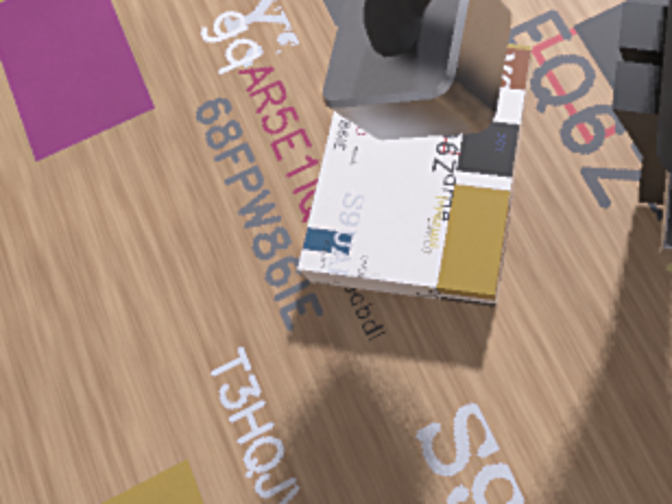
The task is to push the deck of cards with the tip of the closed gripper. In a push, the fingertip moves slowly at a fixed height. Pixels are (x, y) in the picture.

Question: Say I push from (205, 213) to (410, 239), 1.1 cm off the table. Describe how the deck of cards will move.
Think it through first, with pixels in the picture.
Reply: In the picture, it goes mostly right.
The center of mass is at (423, 162).
The push's line passes below the center of mass.
Pushing right, below the center of mass, turns it counterclockwise.
Answer: It slides, and turns counterclockwise by about 35° (seen from above).
